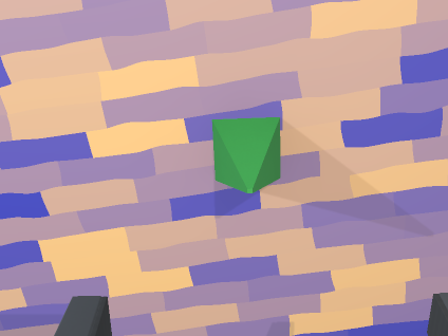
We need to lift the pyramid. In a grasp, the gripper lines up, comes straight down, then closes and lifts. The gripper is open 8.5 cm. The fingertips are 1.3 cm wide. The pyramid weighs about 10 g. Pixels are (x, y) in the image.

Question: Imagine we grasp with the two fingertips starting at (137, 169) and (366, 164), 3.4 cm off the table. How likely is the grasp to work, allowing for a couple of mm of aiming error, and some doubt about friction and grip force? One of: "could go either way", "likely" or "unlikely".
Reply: could go either way
